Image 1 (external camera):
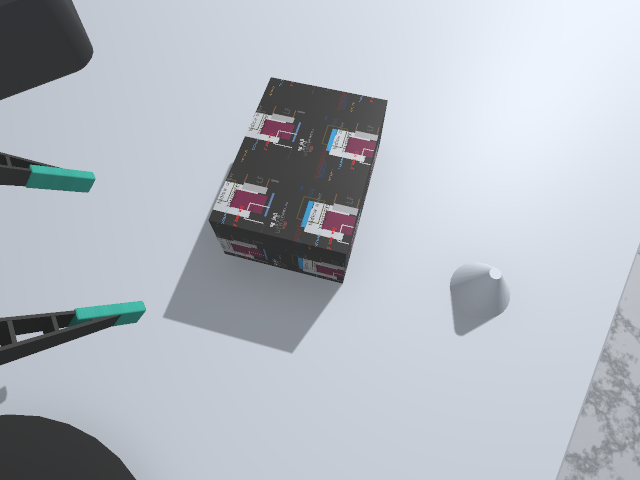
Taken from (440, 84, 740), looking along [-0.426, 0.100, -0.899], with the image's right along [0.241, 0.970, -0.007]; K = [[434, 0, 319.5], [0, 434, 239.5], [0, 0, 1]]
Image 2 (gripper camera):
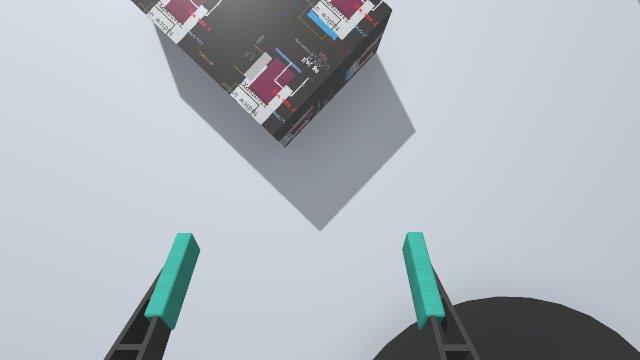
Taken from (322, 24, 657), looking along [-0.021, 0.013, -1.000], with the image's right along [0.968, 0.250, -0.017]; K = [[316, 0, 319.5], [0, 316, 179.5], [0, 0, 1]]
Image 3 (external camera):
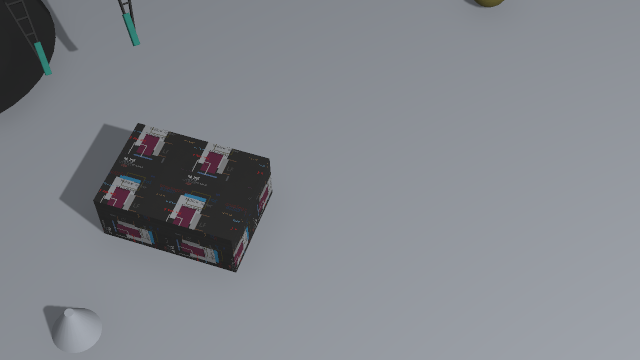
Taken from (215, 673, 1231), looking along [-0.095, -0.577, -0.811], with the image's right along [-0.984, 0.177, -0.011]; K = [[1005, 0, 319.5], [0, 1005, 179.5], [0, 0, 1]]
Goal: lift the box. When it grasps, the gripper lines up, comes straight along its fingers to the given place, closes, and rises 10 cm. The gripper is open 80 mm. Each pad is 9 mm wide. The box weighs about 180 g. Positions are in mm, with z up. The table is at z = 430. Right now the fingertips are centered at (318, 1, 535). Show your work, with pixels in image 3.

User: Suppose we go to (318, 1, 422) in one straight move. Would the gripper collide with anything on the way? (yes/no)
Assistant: Path of the gripper's tip: (93, 59) to (114, 134)
Height above the table: 105 mm to -8 mm
After 102 mm, a finger hits the table at (149, 113).
Answer: yes
